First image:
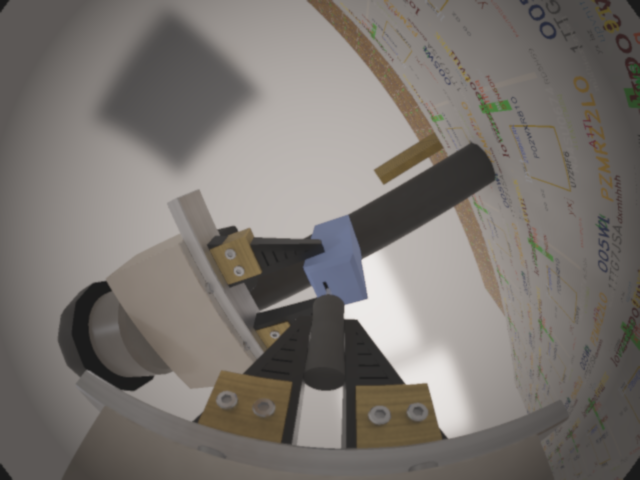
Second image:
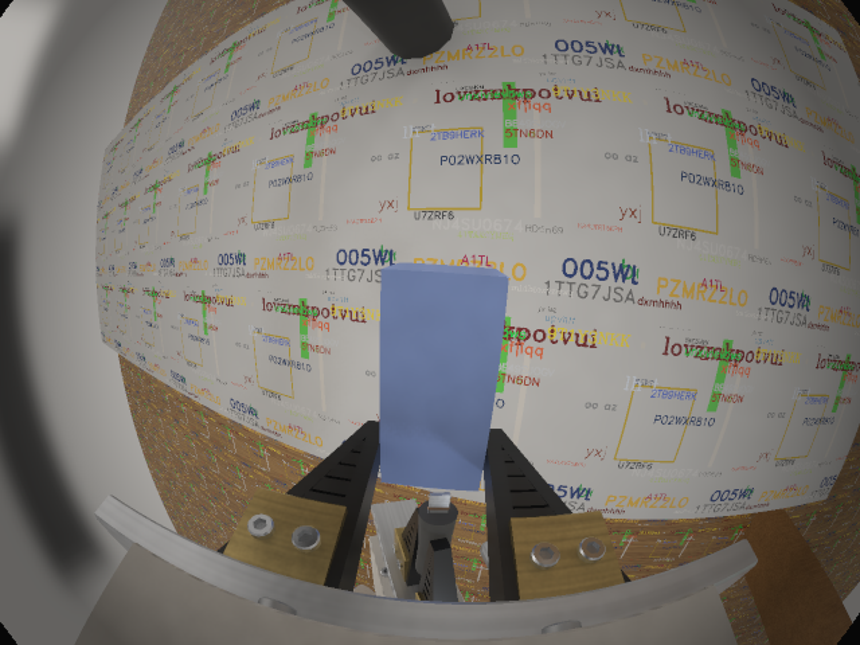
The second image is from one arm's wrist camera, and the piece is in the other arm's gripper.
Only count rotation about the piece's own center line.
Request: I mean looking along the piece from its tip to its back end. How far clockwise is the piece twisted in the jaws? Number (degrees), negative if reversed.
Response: 14

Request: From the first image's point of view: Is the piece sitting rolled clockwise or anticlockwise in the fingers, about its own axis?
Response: Anticlockwise

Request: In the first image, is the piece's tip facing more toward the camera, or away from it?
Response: Away

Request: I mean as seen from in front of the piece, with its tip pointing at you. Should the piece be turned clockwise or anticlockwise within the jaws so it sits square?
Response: Anticlockwise

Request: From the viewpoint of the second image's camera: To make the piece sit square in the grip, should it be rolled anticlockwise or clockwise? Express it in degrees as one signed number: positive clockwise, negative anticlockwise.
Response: -14
